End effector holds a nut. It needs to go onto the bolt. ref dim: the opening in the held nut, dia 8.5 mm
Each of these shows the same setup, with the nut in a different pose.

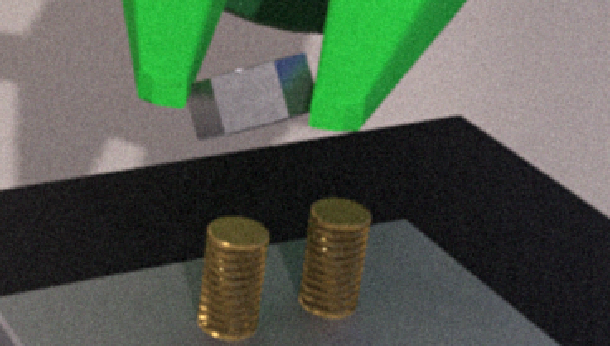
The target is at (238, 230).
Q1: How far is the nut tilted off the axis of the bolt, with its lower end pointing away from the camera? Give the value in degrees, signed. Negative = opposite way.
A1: -22.8

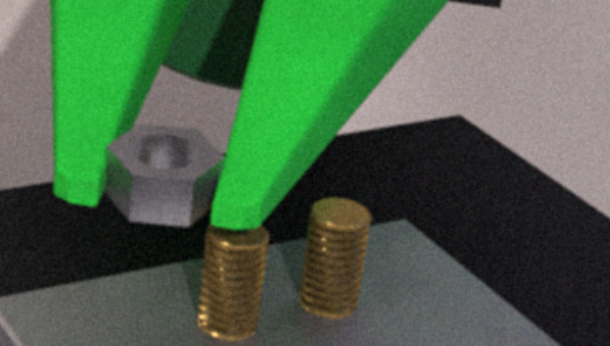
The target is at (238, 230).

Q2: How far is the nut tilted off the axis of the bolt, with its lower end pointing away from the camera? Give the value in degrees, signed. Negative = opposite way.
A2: 3.1

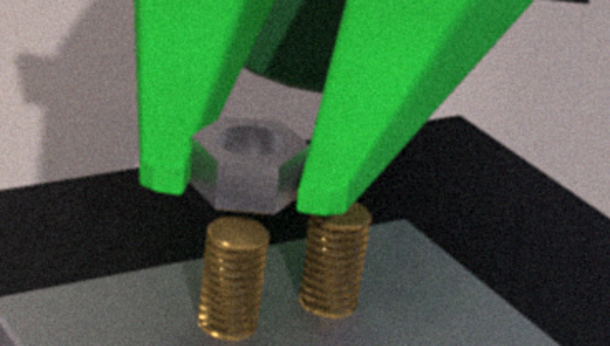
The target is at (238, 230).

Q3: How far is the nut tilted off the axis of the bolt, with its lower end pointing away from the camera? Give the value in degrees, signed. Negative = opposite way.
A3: -0.1
